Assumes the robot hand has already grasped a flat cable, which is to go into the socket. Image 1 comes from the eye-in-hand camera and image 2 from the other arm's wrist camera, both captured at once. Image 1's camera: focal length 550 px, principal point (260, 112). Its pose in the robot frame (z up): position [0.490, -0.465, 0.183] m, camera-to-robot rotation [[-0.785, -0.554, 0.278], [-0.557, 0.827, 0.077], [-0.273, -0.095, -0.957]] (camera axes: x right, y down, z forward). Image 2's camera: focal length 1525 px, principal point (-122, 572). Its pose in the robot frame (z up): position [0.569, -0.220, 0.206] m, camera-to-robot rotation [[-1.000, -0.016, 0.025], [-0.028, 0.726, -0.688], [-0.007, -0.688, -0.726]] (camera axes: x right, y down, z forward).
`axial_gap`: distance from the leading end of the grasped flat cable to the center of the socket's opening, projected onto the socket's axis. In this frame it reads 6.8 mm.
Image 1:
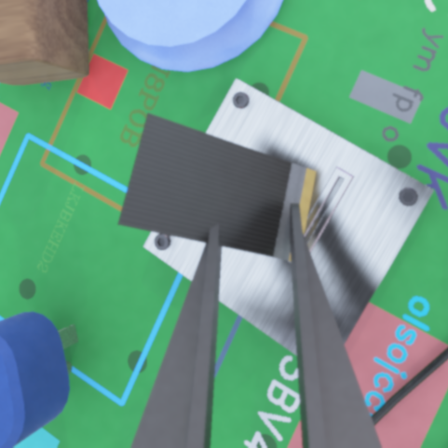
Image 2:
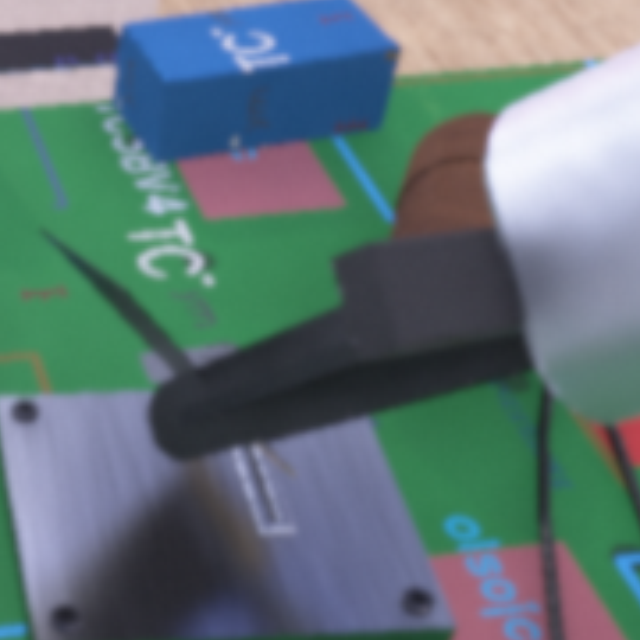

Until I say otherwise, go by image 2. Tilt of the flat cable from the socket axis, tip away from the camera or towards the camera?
Away
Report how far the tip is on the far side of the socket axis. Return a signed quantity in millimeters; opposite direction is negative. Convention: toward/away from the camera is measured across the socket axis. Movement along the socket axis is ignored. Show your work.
Tip at (250, 441), socket at (257, 467)
Gap along the axis ≈ 6.8 mm
Pushed straight in, it lands at (244, 468)
Its miss has a component of 3.8 px towards the camera
Scale that way ≈ 3.52 px/mm
Offset = 3.8 / 3.52 = 1.1 mm
So: -1.1
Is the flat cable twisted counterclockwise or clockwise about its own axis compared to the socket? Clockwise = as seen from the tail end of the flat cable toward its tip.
Counterclockwise
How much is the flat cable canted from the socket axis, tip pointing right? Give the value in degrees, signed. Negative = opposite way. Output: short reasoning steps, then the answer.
Tip at (250, 441)
50 mm back along its center line: (108, 287)
If it were straight, that would be at (303, 209)
The difference has a component of 171.8 px left
At about 6.21 px/mm, that's 171.8 / 6.21 = 27.7 mm
Its tail end leans asin(27.7 / 50) = 34° that way, so its tip points right
So: 34
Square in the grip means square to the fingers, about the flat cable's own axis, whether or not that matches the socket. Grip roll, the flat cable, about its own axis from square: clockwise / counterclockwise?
Clockwise
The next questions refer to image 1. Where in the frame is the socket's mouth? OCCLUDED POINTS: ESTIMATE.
(318, 217)
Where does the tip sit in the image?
(307, 216)
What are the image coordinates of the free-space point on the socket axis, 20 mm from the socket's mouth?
(305, 224)
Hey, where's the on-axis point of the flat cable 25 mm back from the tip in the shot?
(242, 197)
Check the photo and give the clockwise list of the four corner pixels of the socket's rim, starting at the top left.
(338, 176), (343, 179), (297, 259), (293, 256)
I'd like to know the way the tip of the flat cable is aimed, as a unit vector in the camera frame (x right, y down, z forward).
[0.77, 0.31, 0.56]
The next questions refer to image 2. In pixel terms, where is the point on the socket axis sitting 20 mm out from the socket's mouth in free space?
(276, 384)
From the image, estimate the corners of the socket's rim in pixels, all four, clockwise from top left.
(236, 417), (244, 416), (279, 521), (271, 521)
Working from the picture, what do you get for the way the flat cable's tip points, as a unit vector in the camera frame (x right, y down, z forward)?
[0.62, 0.45, 0.64]
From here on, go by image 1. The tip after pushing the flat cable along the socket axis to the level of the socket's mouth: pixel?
(311, 214)
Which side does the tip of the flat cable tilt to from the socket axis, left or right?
Right
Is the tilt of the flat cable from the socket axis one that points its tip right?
Yes
